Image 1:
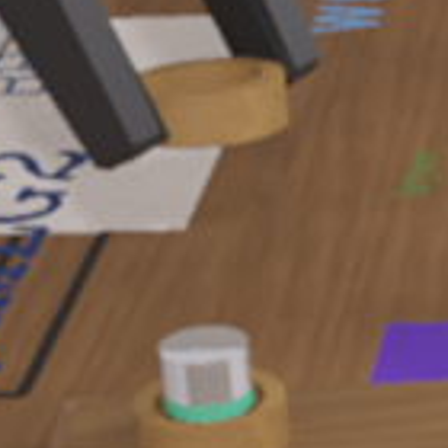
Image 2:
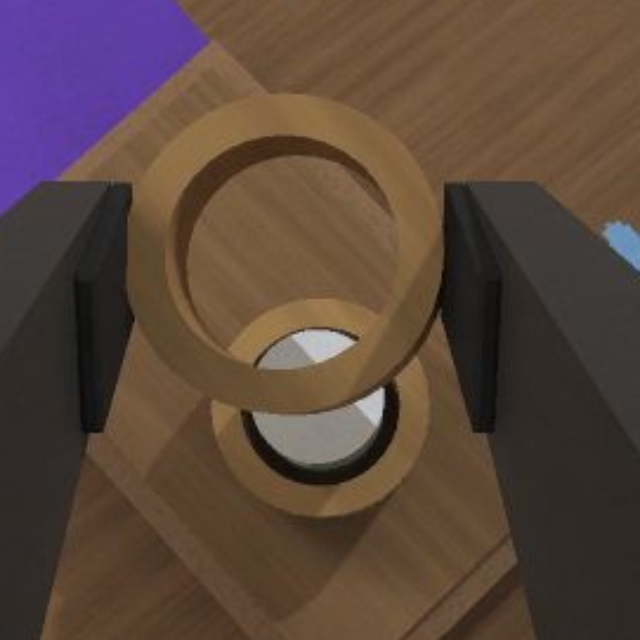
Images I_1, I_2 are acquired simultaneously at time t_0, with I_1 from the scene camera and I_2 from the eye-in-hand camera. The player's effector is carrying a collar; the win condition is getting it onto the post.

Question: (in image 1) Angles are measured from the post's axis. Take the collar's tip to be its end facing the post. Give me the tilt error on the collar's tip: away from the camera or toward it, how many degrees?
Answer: Toward the camera, 7°

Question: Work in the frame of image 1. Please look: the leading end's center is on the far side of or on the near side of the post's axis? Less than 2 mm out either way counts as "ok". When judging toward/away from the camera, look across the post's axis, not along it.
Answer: Near side

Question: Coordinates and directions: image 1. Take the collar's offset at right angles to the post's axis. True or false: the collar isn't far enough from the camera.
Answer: True
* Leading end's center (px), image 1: (208, 128)
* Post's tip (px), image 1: (203, 344)
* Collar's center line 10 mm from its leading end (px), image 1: (204, 77)
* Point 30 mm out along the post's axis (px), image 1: (188, 203)
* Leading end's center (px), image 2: (295, 263)
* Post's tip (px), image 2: (316, 396)
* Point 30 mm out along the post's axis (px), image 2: (306, 366)
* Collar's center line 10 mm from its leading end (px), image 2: (280, 251)
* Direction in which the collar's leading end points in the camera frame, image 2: [0.14, 0.16, 0.98]
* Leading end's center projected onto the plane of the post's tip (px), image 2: (313, 334)
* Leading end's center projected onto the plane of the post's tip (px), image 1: (232, 354)
